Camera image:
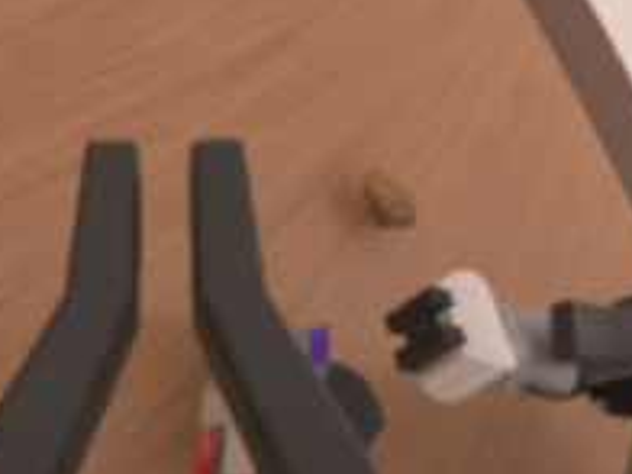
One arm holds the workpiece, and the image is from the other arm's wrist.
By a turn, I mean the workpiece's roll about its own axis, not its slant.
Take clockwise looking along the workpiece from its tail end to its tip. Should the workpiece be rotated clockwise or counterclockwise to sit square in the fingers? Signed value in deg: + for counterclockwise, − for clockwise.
18
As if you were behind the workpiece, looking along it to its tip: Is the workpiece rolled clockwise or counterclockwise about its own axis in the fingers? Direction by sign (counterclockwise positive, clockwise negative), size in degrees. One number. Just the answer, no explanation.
-18
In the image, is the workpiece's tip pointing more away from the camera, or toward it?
Toward
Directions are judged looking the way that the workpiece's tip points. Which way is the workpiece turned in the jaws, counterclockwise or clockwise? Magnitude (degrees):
Clockwise, 18°
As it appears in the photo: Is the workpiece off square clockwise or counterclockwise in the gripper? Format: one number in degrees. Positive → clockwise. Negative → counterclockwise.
-18
